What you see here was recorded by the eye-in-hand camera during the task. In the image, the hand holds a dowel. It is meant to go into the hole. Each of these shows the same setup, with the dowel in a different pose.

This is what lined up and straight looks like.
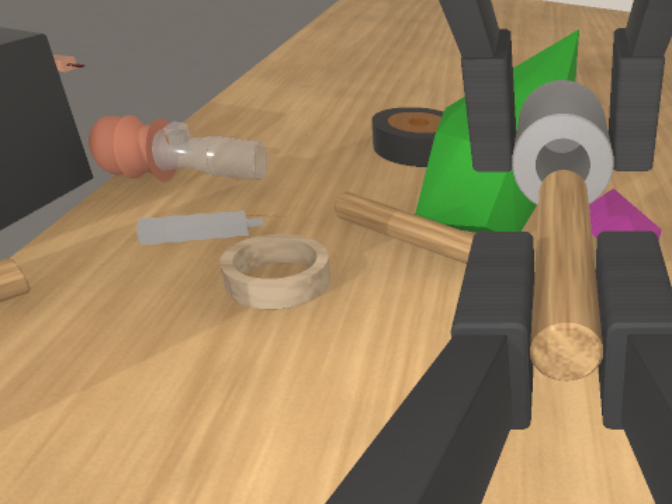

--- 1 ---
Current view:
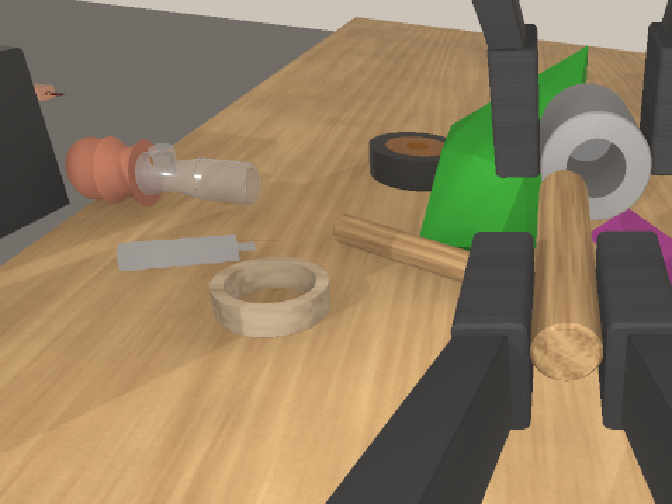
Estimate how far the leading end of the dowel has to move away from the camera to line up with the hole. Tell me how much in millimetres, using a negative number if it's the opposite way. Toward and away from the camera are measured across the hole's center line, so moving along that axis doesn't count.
-2.7
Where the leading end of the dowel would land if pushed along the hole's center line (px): (563, 188)

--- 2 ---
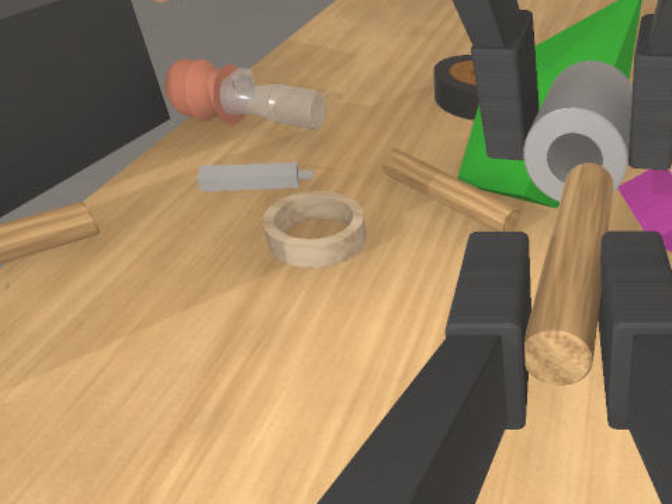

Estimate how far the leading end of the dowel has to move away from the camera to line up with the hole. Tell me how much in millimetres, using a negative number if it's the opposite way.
+1.5
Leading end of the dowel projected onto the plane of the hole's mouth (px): (596, 160)

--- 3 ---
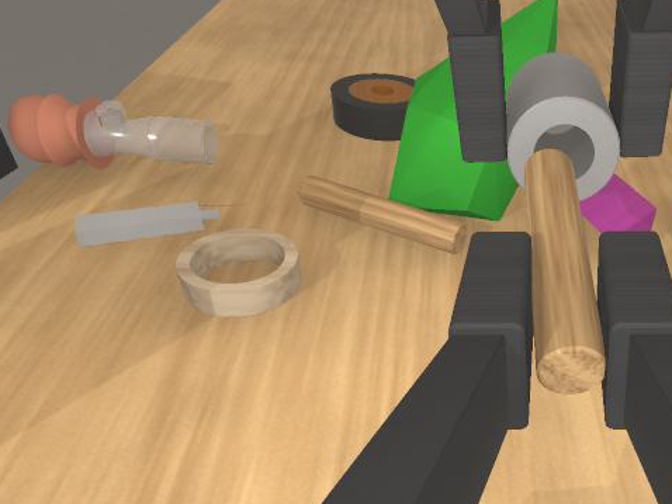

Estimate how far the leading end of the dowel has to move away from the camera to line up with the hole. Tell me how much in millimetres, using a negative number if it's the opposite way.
-1.6
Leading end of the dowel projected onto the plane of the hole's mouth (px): (547, 164)

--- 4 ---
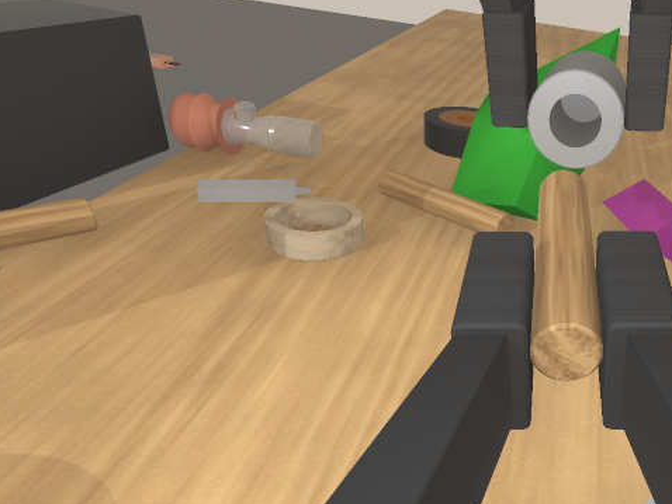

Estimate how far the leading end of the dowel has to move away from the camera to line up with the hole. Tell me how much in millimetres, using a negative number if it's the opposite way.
-7.9
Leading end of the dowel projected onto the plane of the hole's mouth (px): (575, 155)

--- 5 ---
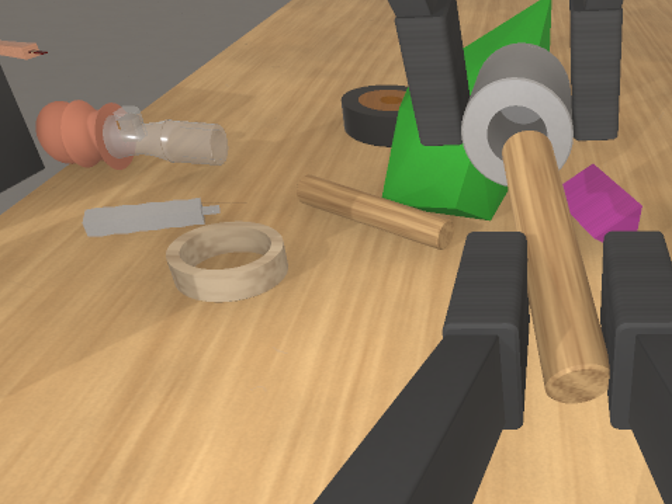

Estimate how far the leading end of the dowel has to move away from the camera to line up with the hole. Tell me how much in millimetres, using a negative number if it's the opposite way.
+0.4
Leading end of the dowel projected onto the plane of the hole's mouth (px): (528, 136)

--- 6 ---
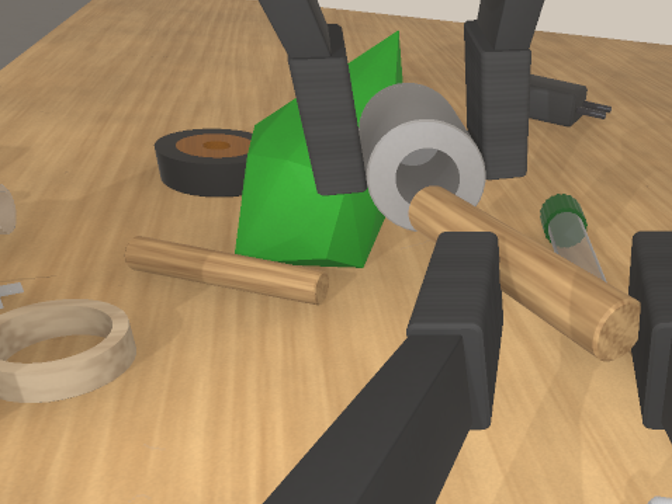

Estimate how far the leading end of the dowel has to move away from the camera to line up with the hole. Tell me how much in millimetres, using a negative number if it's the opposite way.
-5.4
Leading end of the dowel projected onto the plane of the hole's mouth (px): (428, 205)

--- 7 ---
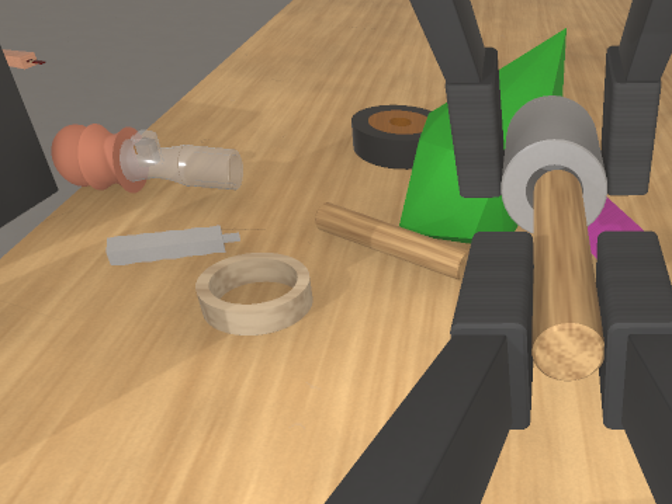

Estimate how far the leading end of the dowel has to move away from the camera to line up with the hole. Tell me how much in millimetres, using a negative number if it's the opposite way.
+2.6
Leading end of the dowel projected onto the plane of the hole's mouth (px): (557, 181)
